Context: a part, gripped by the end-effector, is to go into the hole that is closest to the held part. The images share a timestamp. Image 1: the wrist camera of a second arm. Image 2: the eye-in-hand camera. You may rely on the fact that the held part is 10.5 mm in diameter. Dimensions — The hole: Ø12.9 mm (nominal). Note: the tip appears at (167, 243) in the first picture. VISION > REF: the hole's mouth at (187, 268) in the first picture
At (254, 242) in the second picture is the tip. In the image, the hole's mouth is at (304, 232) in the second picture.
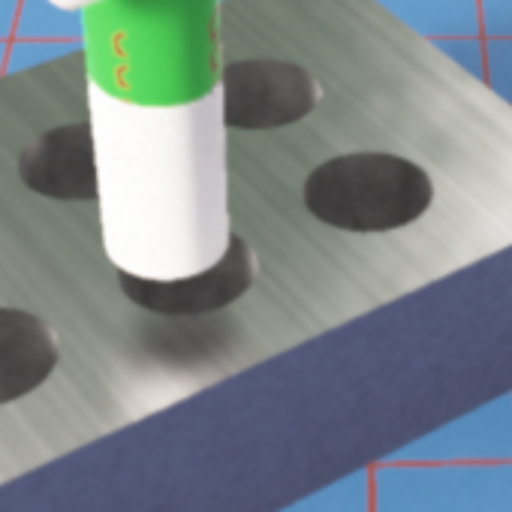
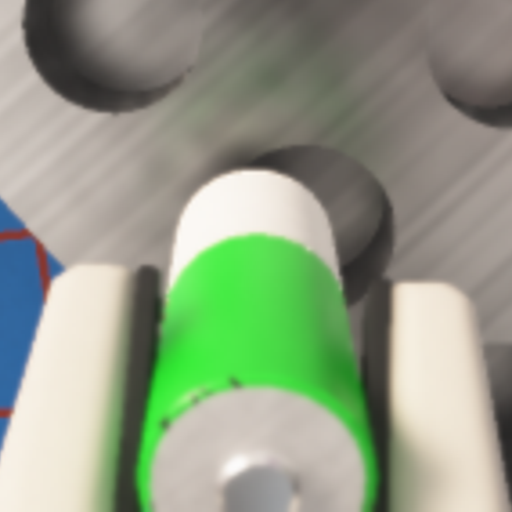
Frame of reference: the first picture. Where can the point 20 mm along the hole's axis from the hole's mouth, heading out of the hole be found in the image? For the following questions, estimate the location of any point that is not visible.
(159, 85)
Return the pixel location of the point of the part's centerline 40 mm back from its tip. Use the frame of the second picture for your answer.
(257, 452)
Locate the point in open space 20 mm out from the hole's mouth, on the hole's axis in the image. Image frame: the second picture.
(308, 291)
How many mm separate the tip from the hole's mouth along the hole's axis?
6 mm
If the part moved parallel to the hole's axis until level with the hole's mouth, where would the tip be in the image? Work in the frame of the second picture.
(256, 227)
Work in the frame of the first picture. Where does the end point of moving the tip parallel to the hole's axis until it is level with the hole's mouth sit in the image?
(175, 292)
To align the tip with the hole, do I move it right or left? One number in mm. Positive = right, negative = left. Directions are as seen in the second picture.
+3
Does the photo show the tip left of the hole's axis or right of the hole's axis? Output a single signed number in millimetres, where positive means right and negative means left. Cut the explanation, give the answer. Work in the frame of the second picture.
-3
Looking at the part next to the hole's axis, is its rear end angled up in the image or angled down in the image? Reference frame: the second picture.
Down
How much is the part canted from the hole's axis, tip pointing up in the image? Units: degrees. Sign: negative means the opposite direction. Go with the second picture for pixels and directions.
+4
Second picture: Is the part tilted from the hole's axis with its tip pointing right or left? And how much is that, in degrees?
Left, 1 deg
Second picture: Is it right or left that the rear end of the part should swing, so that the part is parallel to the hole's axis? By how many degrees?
Left, 1 deg
